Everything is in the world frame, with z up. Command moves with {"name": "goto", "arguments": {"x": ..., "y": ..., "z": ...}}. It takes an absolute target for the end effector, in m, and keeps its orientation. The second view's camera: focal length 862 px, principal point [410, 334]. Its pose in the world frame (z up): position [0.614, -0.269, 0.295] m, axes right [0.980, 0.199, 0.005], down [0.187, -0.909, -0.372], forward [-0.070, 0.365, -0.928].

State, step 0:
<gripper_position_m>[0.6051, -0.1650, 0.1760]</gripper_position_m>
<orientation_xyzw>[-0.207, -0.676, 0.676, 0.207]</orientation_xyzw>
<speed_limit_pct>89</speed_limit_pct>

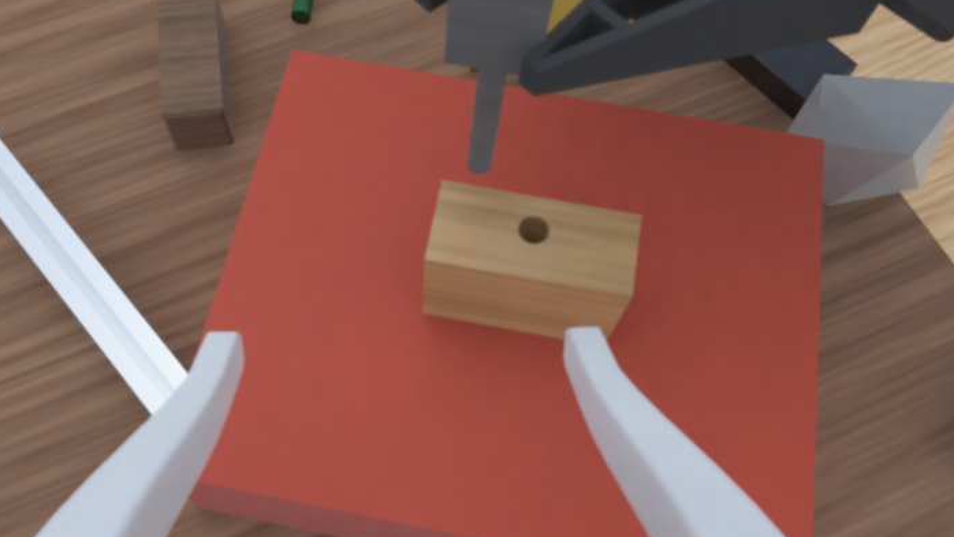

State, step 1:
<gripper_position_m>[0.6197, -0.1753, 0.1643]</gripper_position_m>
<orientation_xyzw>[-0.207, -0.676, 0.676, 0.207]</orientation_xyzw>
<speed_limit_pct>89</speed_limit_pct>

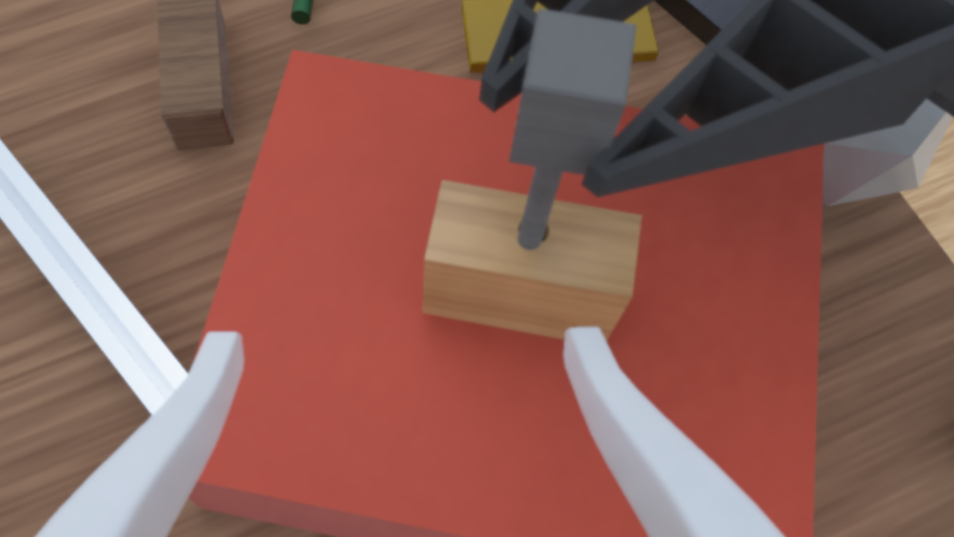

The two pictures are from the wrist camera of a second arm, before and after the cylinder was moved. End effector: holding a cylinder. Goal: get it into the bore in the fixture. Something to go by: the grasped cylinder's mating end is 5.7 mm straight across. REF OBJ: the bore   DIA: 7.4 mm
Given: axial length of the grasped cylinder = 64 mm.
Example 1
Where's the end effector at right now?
[0.6197, -0.1753, 0.1643]

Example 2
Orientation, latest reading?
[-0.207, -0.676, 0.676, 0.207]

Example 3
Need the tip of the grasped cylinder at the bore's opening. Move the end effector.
{"name": "goto", "arguments": {"x": 0.6203, "y": -0.1726, "z": 0.1642}}

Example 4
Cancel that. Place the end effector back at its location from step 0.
{"name": "goto", "arguments": {"x": 0.6051, "y": -0.1650, "z": 0.1760}}

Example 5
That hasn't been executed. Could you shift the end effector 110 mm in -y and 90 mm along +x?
{"name": "goto", "arguments": {"x": 0.7097, "y": -0.2853, "z": 0.1643}}
